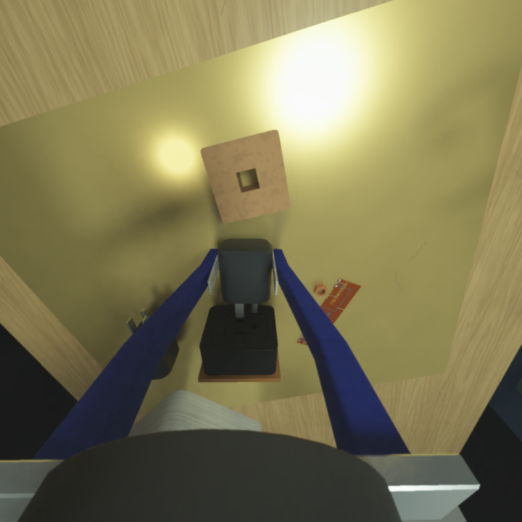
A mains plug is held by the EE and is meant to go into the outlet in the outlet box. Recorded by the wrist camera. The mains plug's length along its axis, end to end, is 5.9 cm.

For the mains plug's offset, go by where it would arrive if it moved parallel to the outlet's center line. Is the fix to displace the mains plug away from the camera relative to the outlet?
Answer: No
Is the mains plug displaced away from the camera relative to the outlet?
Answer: Yes
